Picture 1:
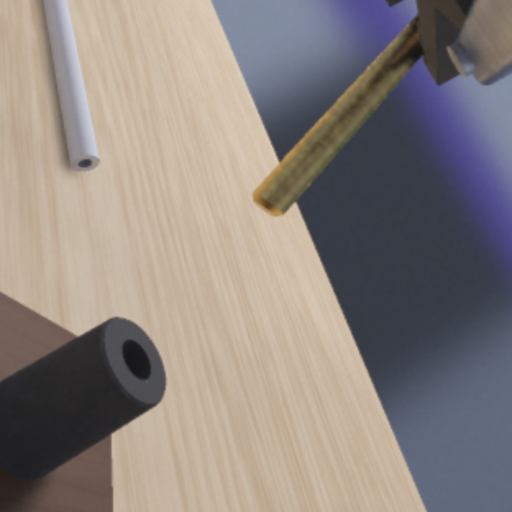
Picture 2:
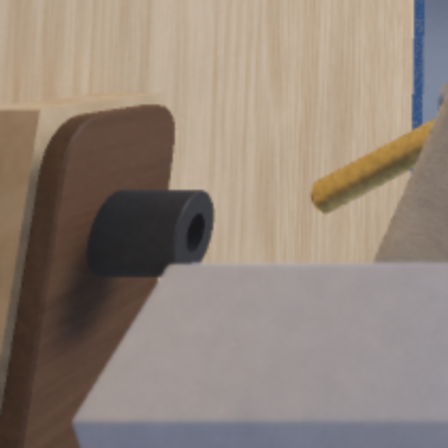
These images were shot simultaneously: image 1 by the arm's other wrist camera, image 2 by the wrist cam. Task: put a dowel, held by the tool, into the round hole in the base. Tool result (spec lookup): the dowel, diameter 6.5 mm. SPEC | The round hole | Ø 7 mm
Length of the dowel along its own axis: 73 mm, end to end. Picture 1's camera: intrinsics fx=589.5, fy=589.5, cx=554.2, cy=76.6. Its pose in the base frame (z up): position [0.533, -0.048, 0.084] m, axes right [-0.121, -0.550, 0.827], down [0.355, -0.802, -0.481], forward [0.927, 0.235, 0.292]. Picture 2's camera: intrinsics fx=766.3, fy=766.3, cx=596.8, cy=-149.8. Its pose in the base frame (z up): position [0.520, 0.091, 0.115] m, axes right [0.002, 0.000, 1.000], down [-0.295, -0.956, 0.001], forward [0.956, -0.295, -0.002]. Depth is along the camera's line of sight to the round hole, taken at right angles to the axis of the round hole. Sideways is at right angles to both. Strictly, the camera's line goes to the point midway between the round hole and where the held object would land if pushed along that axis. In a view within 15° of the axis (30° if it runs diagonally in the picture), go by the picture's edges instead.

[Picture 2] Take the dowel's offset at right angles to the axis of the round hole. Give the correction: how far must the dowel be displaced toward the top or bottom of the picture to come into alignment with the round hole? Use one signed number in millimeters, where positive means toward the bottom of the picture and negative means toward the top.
+6 mm

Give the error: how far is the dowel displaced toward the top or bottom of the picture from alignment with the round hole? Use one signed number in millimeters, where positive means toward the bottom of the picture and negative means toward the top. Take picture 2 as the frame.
-6 mm

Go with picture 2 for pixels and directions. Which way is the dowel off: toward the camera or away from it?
Toward the camera, 9 mm.

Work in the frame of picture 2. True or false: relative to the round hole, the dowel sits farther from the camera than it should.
False

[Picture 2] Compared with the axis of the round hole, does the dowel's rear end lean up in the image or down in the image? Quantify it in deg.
up, 26°

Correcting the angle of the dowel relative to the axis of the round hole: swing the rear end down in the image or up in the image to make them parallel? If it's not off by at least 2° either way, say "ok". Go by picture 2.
down

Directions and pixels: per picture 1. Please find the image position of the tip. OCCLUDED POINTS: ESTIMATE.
[263, 208]

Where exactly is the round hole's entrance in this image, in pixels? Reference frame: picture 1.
[136, 359]

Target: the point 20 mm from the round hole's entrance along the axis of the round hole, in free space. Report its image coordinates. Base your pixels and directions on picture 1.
[260, 285]

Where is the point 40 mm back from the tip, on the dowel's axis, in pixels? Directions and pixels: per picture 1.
[406, 49]

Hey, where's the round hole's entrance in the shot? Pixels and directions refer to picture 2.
[195, 232]

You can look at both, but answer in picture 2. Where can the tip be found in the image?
[317, 199]

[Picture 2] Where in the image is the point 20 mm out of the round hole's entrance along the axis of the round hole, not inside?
[296, 233]

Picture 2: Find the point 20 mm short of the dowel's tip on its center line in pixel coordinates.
[411, 150]

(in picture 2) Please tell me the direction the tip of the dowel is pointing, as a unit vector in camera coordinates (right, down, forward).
[-0.89, 0.46, -0.04]

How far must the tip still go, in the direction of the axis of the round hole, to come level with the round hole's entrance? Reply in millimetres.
26 mm

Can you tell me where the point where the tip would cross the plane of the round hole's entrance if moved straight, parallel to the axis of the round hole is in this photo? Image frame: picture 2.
[179, 199]

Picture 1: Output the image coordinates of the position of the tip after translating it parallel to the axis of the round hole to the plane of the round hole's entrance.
[101, 299]
